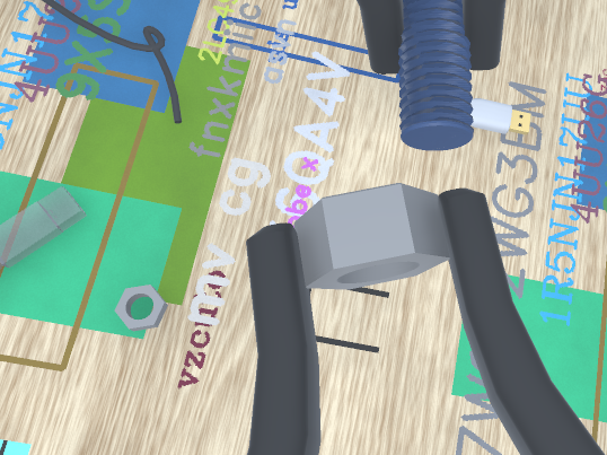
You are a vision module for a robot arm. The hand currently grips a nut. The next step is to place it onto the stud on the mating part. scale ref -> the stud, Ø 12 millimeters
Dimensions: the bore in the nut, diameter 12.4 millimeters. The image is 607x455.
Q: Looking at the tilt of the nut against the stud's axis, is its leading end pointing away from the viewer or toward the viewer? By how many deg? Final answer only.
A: toward, 1°

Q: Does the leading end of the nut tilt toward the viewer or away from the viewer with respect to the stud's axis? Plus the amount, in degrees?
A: toward, 1°

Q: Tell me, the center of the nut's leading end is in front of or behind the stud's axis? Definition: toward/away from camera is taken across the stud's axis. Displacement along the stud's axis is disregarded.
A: in front

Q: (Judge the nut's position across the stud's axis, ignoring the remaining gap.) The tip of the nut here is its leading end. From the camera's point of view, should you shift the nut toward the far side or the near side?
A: The far side

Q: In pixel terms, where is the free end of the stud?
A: (437, 138)

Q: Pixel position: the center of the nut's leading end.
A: (366, 207)

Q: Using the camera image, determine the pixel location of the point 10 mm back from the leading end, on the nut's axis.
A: (378, 271)

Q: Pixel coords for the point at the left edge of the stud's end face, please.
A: (400, 139)

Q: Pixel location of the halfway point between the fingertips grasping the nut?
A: (368, 218)

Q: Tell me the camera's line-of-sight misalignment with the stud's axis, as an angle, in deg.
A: 69°

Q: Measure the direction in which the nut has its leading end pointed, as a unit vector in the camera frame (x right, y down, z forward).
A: [-0.20, -0.94, 0.27]

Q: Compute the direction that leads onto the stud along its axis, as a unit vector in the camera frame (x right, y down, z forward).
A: [-0.03, -0.96, 0.29]

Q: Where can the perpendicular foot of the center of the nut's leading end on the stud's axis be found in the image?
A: (439, 207)

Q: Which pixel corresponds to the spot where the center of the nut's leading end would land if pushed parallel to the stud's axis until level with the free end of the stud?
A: (366, 137)
